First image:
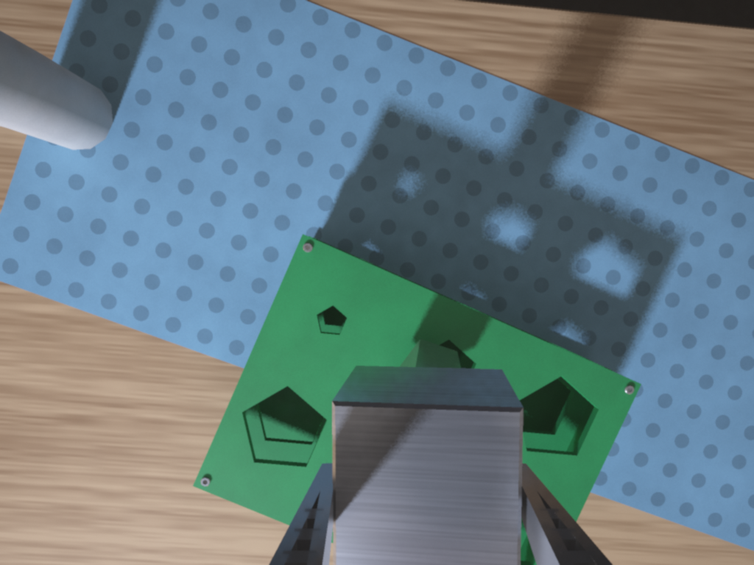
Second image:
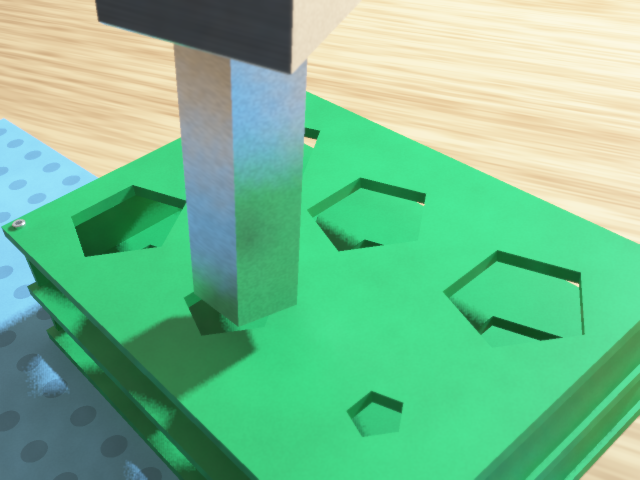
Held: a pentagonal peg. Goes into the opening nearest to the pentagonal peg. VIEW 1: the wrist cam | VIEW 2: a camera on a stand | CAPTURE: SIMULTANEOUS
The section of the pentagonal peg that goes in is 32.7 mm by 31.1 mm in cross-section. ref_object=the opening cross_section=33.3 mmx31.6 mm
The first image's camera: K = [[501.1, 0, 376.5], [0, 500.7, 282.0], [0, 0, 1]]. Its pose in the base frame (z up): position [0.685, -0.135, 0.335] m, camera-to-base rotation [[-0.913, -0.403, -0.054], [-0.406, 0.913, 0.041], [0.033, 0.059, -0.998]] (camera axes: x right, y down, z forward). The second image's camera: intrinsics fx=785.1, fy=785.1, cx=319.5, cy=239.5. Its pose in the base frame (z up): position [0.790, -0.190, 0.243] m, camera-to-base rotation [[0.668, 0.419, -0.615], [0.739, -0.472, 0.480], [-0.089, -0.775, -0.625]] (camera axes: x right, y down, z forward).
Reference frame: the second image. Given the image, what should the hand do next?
Swing the pentagonal peg's rear end 7.1 deg left and 4.8 deg away from the camera, pivoting on its leading end. Turn it 24.0 deg clockwise, as seen from its rear end. Shift the pentagonal peg 6.1 mm left and 8.9 mm away from the camera. Then push it straight in.
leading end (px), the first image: (430, 369)
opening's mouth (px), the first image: (445, 370)
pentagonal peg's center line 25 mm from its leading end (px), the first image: (429, 382)
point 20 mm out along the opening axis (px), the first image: (452, 379)
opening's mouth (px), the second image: (232, 301)
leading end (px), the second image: (248, 287)
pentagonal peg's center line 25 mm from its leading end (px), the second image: (247, 228)
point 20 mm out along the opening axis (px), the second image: (222, 256)
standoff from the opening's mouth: 12.7 mm
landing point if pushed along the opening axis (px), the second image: (253, 315)
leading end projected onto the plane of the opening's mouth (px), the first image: (427, 364)
